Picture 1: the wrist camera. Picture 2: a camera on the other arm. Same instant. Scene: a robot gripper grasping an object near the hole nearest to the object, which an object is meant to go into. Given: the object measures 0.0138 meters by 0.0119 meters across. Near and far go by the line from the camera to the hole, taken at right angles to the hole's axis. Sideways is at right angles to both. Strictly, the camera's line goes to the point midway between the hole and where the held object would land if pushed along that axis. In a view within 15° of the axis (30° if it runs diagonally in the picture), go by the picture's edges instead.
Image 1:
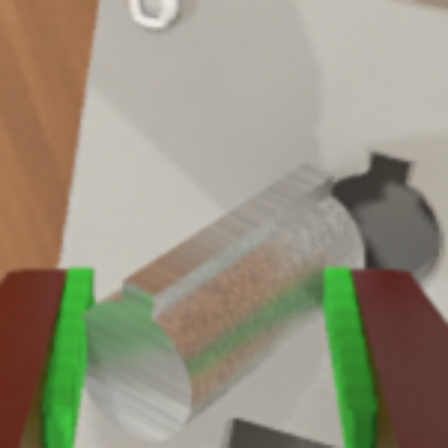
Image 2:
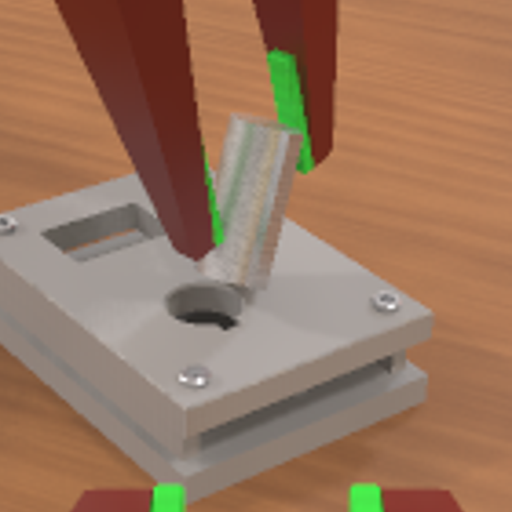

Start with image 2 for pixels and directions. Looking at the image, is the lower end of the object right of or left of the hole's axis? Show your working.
Tip at [229, 275], hole at [204, 303]
Gap along the axis ≈ 3.3 mm
Pushed straight in, it lands at [228, 292]
Its miss has a component of 24.0 px right
Scale that way ≈ 6.09 px/mm
Offset = 24.0 / 6.09 = 3.9 mm
=> right

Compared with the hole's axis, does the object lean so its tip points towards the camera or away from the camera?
towards

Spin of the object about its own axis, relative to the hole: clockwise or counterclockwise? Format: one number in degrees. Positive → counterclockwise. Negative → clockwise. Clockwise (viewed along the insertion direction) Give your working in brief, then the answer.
Across its tip, its midline runs from [202, 273] to [255, 276]
Matched to the hole, that would run from [201, 273] to [255, 276]
So it's rolled about 1° counterclockwise
=> 1

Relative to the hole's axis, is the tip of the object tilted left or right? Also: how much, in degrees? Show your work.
Tip at [229, 275]
20 mm back along its center line: [257, 158]
If it were straight, that would be at [232, 167]
The difference has a component of 25.1 px right
At about 6.23 px/mm, that's 25.1 / 6.23 = 4.0 mm
Its tail end leans asin(4.0 / 20) = 12° that way, so its tip points left
=> left, 12°

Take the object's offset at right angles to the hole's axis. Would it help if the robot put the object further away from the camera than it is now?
No
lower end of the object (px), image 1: [308, 243]
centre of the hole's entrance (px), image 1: [372, 238]
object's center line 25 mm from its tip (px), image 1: [139, 365]
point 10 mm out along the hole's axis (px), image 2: [205, 250]
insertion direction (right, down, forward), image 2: [-0.03, 0.88, 0.48]
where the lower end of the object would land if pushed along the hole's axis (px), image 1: [315, 229]
